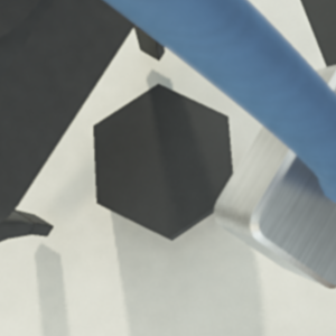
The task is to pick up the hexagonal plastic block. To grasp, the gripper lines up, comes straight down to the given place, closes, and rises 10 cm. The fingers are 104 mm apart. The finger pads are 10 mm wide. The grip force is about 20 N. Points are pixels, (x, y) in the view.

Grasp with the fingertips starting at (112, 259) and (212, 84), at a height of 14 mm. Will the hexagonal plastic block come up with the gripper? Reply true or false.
true
